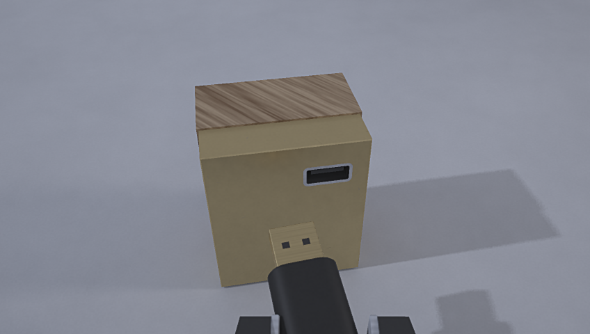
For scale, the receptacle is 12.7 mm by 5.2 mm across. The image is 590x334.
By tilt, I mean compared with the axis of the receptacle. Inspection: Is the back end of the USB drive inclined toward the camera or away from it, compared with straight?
The back end is inclined 12° away from the camera.
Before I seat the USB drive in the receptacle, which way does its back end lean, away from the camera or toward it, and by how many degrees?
Away from the camera, by 12 degrees.
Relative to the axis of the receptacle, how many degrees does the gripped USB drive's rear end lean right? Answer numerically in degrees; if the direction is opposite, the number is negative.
1
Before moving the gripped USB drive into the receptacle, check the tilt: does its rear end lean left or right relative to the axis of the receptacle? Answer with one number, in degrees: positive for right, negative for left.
1
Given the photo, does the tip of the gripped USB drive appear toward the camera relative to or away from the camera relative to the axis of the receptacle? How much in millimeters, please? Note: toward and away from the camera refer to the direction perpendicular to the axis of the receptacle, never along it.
away, 0.2 mm
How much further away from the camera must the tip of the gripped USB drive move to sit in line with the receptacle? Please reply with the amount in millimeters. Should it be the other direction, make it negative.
-0.2
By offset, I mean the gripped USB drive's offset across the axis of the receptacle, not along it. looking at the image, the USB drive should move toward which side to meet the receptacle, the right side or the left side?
the right side
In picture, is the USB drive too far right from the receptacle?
No
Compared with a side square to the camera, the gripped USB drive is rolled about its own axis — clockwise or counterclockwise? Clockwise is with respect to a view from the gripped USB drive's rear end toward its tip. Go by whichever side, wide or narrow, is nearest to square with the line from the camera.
clockwise
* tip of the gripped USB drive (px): [290, 229]
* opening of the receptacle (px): [327, 174]
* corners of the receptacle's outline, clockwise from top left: [306, 170], [349, 165], [348, 178], [306, 184]
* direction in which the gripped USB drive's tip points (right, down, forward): [-0.23, -0.76, 0.61]
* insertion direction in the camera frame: [-0.18, -0.62, 0.76]
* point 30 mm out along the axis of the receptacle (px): [355, 253]
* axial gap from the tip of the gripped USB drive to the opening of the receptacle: 16.3 mm
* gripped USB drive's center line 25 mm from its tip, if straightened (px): [309, 309]
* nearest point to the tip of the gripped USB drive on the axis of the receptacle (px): [341, 214]
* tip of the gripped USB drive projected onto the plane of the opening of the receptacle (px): [281, 188]
